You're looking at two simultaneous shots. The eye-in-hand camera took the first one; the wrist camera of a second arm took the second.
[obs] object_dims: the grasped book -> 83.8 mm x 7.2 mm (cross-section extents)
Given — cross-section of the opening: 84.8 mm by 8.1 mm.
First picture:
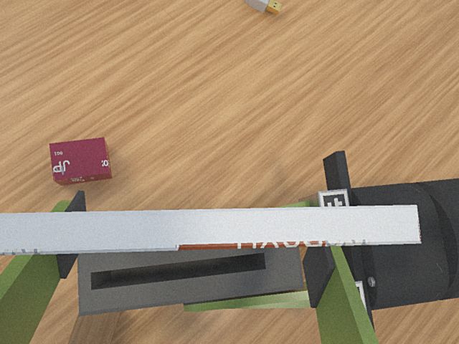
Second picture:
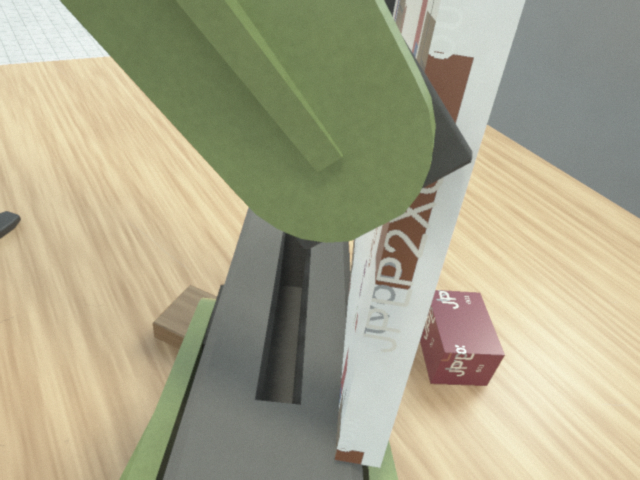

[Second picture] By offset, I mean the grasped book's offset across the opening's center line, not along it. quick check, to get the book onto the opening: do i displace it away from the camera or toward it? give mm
away from the camera, 10 mm
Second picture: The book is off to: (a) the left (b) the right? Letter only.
b
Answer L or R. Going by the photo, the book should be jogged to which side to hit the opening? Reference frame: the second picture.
L
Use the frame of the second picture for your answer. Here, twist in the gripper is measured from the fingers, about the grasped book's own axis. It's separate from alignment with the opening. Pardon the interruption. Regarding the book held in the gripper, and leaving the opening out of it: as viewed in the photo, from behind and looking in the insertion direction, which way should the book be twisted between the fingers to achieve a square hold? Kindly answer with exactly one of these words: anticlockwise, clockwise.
clockwise
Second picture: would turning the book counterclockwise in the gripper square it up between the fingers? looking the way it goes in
no
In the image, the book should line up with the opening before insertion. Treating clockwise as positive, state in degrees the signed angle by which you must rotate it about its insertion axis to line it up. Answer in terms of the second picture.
-5°
